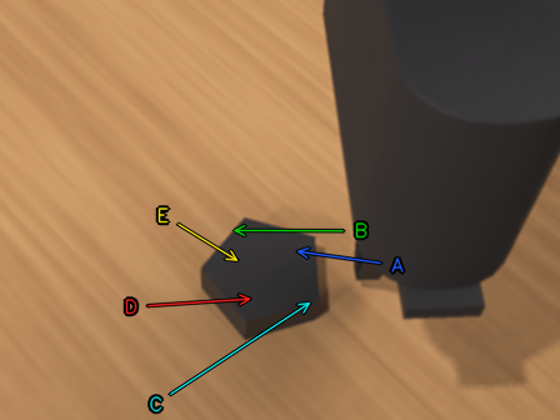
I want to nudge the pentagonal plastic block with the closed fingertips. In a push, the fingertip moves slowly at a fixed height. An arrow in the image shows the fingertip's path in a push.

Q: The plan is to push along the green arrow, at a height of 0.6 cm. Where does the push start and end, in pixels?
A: From (343, 230) to (234, 230)

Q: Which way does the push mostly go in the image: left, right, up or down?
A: left

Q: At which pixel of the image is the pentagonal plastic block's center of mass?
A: (264, 277)

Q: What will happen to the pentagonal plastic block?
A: It slides, and turns counterclockwise by about 15° (seen from above).
